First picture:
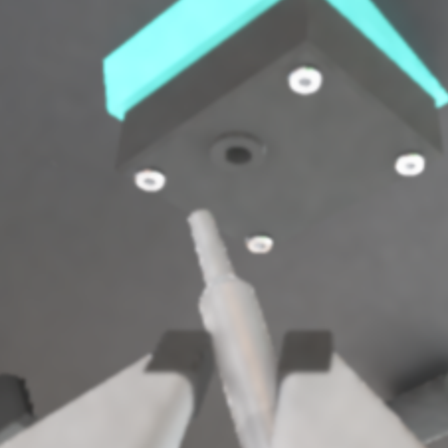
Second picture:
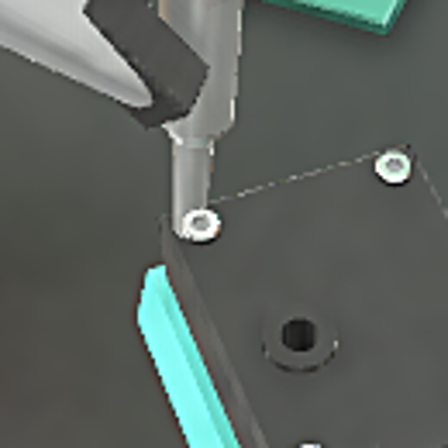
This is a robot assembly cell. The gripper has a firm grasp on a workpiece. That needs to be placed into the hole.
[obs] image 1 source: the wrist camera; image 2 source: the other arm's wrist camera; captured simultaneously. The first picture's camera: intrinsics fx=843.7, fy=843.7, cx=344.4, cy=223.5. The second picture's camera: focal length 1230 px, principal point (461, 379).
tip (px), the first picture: (200, 217)
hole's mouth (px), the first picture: (237, 155)
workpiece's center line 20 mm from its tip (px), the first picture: (230, 310)
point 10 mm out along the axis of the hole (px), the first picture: (236, 193)
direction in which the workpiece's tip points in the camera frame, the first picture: [-0.34, -0.76, 0.55]
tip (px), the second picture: (189, 230)
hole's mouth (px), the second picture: (299, 335)
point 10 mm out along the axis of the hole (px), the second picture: (300, 299)
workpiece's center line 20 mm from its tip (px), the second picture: (196, 98)
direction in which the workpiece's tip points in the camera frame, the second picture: [-0.19, 0.71, 0.67]
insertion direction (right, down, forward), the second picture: [-0.13, 0.48, 0.87]
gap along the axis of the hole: 26.1 mm
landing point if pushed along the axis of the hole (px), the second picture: (200, 332)
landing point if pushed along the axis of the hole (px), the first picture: (208, 109)
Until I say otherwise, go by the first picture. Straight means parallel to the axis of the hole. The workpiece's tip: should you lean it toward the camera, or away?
toward
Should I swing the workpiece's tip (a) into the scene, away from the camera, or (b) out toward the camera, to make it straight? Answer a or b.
b
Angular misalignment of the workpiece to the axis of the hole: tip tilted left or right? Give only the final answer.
left
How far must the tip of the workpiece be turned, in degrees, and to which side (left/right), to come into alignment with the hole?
17 degrees, right
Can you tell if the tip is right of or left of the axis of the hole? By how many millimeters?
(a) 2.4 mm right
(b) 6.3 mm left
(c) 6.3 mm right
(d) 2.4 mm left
b
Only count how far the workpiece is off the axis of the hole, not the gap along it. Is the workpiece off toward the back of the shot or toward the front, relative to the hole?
Toward the front
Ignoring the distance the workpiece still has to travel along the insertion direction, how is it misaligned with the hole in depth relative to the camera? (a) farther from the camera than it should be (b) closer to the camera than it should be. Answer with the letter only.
b
